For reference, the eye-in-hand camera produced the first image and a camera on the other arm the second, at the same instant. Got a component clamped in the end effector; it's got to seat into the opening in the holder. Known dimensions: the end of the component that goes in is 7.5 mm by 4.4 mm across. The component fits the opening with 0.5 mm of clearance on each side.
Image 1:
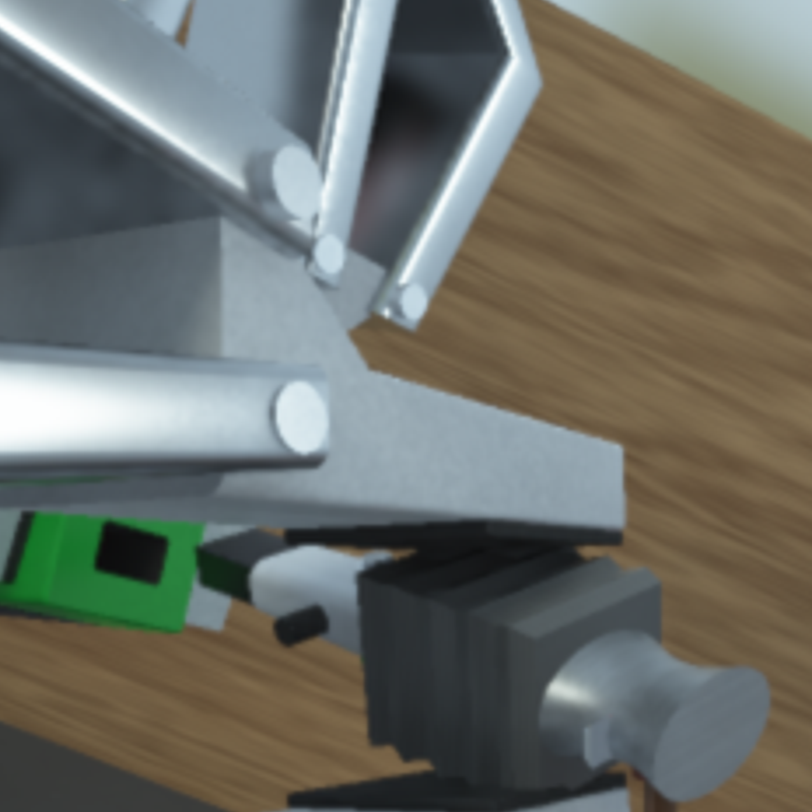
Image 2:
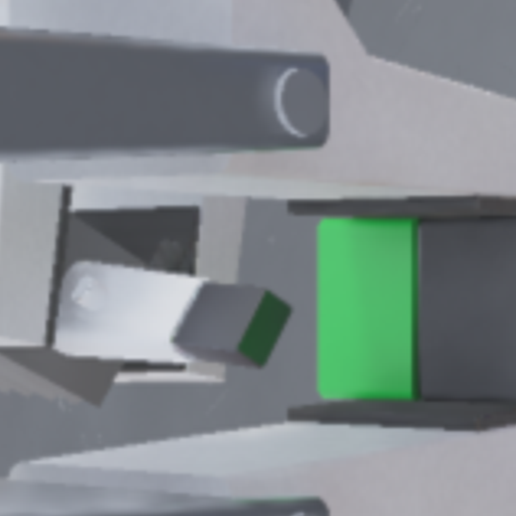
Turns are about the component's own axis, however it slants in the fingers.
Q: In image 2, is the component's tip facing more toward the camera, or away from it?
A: toward

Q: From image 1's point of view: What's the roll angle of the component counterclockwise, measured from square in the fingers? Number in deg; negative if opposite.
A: 18

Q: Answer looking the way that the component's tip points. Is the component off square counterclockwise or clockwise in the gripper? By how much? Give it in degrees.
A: counterclockwise, 18 degrees

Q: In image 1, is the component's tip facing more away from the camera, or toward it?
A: away
